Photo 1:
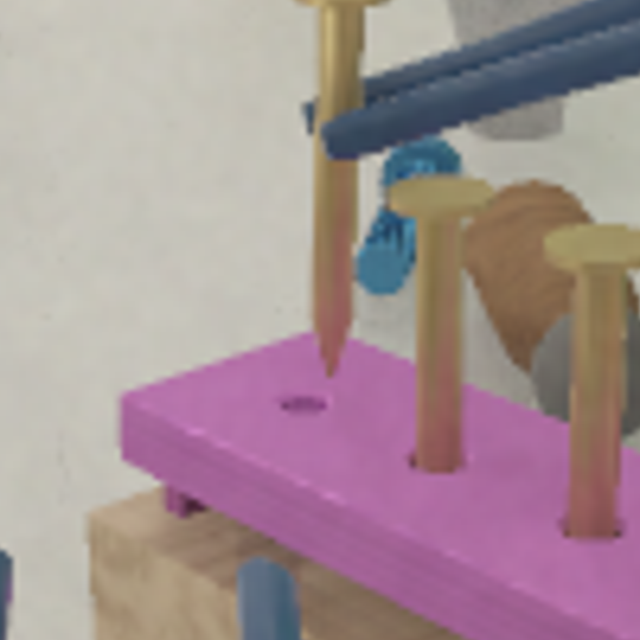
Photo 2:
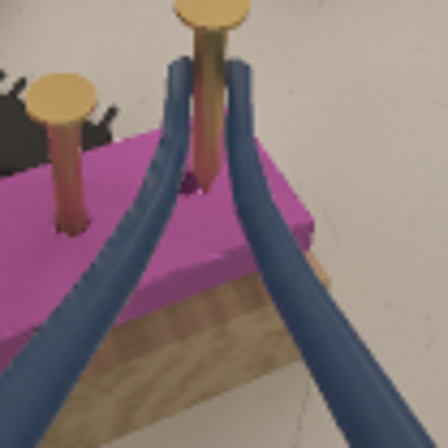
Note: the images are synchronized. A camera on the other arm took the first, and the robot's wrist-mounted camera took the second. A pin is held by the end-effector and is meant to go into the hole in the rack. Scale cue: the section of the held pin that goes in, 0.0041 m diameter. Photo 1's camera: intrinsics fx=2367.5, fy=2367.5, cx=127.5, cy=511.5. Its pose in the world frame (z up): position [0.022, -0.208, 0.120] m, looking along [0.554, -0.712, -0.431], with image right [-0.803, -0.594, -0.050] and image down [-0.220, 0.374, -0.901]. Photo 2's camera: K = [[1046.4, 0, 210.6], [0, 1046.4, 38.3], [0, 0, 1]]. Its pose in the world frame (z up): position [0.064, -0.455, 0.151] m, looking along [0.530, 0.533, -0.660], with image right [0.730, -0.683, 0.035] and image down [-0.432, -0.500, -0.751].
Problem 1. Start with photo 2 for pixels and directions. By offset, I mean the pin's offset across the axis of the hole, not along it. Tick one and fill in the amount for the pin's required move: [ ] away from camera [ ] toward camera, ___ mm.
Away from camera, 3 mm
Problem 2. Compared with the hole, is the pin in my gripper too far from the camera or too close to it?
It's too close to the camera.
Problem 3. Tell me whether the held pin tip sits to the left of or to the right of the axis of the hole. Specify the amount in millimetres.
3 mm right
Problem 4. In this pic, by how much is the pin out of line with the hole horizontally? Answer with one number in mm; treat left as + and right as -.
-3 mm
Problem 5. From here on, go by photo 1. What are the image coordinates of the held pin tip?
(330, 377)
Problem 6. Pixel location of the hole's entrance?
(304, 400)
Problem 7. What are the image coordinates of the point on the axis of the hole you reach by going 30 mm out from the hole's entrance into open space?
(298, 88)
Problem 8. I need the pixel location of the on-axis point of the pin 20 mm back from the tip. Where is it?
(336, 175)
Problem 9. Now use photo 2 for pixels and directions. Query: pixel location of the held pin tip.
(205, 193)
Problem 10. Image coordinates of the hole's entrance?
(187, 180)
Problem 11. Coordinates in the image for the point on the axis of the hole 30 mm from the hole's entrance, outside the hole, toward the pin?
(191, 27)
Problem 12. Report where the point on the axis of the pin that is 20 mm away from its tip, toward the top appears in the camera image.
(208, 99)
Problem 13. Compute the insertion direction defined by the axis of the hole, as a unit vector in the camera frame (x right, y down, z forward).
[-0.03, 0.75, 0.66]
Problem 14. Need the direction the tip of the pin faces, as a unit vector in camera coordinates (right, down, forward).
[-0.03, 0.72, 0.69]
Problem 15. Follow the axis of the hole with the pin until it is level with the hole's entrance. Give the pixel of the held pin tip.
(205, 197)
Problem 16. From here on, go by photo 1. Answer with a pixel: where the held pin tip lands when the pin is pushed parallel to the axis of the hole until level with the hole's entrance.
(330, 385)
